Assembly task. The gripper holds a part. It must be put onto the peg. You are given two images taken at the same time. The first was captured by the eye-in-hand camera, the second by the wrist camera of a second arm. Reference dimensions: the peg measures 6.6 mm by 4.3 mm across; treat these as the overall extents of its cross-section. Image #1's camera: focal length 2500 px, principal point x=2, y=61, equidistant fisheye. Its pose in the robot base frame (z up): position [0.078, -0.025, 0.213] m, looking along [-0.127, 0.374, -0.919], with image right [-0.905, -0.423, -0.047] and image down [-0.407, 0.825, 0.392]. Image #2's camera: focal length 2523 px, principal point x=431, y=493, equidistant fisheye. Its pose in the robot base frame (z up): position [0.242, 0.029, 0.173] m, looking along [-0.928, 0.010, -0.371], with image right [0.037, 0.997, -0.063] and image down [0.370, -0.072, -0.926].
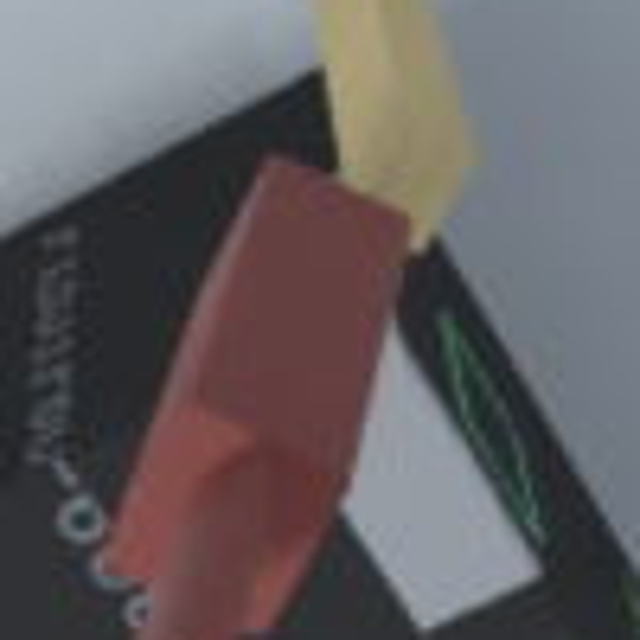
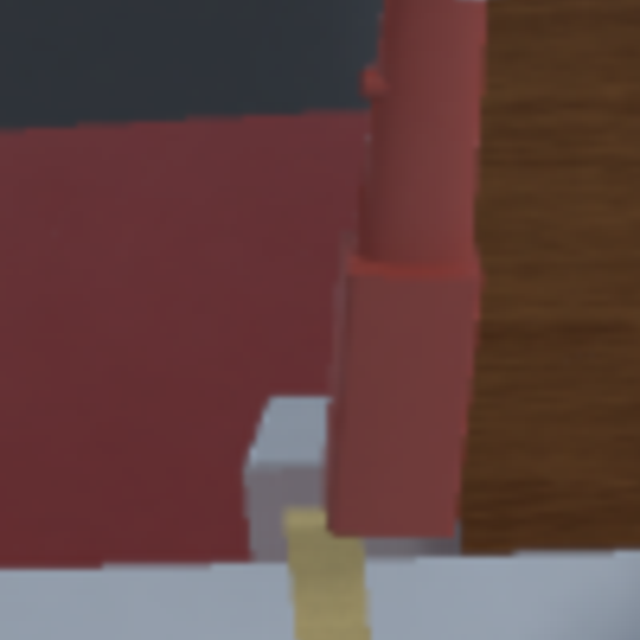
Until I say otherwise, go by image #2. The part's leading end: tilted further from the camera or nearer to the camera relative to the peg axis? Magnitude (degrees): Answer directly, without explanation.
10° further
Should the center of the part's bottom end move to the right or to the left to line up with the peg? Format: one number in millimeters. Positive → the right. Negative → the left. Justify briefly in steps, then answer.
Leading end at x=387, y=512, peg at x=322, y=516
Gap along the axis ≈ 1.5 mm
Pushed straight on, it lands at x=388, y=528
Its miss has a component of 64.1 px to the right
Scale that way ≈ 11.53 px/mm
Offset = 64.1 / 11.53 = 5.6 mm
So: -5.6
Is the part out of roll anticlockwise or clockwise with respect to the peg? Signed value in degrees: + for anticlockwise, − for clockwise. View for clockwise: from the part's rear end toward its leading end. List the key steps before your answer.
Across its leading end, its midline runs from x=324, y=511 to x=449, y=514
Matched to the peg, that would run from x=324, y=509 to x=449, y=515
So it's rolled about 3° anticlockwise
So: 3
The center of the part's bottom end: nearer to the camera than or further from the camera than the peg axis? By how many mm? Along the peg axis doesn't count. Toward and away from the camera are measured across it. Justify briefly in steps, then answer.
Image #2: leading end at x=387, y=512, peg at x=322, y=516
Image #1: leading end at x=305, y=258, peg at x=414, y=191
Let g be the gap along the axis, d the offset away from image #2's camera, and s the offset to the right in image #2
s ≈ 5.6 mm
In image #2 it looks -0.2 mm out along the axis: 0.93 g + 0.38 d - 0.01 s = -0.2
In image #1 it looks -6.6 mm across the axis (right is positive): 0.77 d - 0.64 s = -6.6
Solving: g = 1.4 mm, d = -3.9 mm
So: 3.9 mm nearer
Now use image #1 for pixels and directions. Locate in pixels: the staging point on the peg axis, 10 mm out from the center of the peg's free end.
x=433, y=276
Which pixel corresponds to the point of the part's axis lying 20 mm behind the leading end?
x=241, y=467
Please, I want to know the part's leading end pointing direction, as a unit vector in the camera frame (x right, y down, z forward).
[0.25, -0.44, 0.86]
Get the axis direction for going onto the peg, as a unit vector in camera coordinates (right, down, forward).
[0.05, -0.39, 0.92]
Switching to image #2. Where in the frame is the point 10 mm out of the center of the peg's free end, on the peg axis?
x=313, y=409
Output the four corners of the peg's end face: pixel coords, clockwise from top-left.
x=285, y=510, x=359, y=504, x=361, y=522, x=285, y=528
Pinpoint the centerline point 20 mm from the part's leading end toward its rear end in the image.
x=406, y=304
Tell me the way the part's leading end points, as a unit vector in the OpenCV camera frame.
[-0.09, 0.85, 0.51]
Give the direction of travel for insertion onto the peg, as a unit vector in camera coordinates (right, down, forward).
[0.06, 0.93, 0.37]
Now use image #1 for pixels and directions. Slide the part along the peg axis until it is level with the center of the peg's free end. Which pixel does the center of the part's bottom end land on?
x=303, y=245
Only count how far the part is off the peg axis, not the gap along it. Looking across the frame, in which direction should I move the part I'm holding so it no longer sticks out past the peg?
To the right.
